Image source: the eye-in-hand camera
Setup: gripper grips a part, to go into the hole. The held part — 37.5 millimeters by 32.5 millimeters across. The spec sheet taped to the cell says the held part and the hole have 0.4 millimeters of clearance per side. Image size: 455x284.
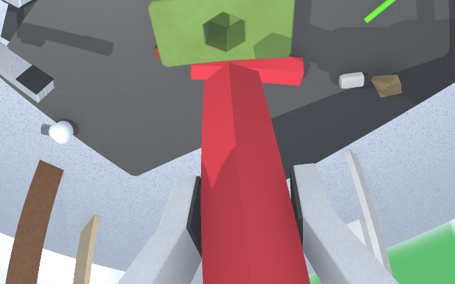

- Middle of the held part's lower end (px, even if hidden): (233, 87)
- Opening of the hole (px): (224, 33)
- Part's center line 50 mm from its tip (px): (239, 144)
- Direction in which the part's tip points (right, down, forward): [-0.14, -0.75, 0.65]
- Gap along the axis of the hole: 75.0 mm
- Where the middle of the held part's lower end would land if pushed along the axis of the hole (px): (232, 32)
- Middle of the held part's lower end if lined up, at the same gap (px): (223, 88)
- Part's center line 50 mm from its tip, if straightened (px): (236, 151)

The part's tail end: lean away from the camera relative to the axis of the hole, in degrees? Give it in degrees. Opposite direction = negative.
-6

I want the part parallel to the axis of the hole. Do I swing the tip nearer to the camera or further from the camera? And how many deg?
Nearer, 6 deg

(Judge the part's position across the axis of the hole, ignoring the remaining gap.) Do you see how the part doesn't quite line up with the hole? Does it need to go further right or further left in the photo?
It needs to go further left.

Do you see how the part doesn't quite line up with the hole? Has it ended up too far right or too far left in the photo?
It's ended up too far right.

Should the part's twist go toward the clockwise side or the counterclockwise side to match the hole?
clockwise

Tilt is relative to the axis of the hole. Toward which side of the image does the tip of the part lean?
Left
